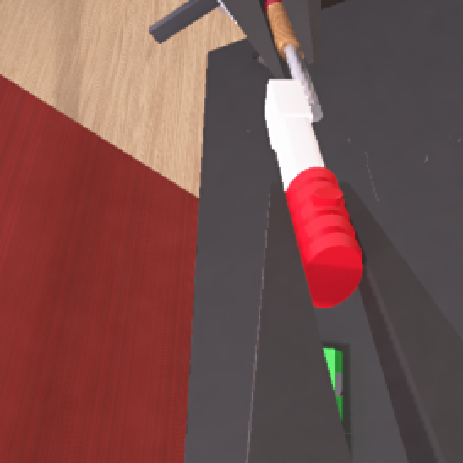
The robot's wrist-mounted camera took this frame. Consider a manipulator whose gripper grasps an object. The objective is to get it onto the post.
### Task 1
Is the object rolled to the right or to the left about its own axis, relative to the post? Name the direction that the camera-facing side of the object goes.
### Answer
right
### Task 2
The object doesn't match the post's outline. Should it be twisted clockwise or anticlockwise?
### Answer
anticlockwise
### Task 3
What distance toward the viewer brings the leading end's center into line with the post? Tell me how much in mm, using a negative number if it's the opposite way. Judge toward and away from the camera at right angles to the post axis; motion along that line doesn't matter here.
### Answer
-10.5
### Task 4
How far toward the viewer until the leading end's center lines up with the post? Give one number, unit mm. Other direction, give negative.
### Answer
-10.5
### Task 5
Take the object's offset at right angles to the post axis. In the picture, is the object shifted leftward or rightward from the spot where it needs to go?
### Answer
It's shifted leftward.
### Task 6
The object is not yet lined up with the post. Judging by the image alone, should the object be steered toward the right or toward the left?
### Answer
Toward the right
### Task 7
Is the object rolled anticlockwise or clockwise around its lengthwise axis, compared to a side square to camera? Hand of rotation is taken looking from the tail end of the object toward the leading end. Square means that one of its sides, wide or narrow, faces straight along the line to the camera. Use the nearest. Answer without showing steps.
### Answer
clockwise
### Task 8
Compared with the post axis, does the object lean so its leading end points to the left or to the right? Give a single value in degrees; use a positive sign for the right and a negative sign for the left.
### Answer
0
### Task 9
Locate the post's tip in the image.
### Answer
[313, 112]
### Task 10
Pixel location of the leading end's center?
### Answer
[282, 96]
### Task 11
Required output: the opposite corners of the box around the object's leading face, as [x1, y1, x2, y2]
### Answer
[264, 79, 301, 113]
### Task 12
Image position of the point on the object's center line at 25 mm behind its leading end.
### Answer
[300, 161]
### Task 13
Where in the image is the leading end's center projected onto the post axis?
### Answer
[314, 117]
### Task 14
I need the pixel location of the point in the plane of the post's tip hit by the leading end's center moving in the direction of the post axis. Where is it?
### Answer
[281, 91]
